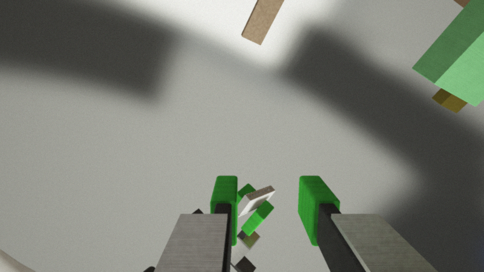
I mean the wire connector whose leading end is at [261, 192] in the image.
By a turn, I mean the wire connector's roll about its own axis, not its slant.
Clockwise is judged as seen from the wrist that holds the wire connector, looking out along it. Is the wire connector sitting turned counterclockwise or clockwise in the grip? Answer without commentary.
Counterclockwise
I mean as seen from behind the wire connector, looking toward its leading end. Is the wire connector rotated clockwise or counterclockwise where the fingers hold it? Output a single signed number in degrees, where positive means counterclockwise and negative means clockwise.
13.5
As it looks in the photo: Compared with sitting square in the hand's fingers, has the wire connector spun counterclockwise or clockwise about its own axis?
Clockwise
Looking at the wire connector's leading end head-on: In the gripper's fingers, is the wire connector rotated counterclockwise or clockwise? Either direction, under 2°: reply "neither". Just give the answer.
Clockwise
